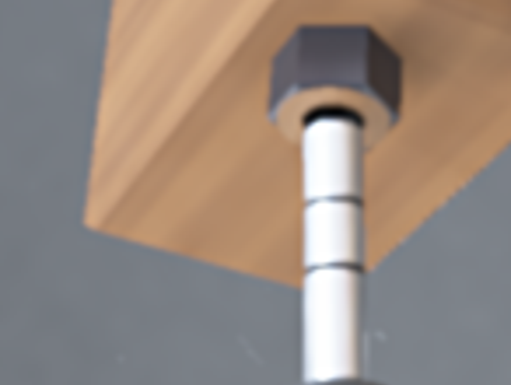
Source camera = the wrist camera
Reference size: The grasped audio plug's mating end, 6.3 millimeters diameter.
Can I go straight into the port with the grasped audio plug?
Not yet. Swing the grasped audio plug's rear end 4° to the left and 11° toward the viewer, pivoting on its tip. Then slide it straight in.
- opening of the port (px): (333, 121)
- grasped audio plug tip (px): (334, 126)
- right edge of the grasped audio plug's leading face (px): (354, 126)
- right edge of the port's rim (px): (366, 123)
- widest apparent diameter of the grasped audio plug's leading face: 40 px
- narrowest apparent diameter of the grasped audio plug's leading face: 16 px
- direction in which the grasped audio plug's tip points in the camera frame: [-0.01, -0.97, 0.25]
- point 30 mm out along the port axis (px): (318, 367)
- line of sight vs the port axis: 56°
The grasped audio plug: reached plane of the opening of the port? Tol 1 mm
yes
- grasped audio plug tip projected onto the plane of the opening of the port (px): (334, 121)
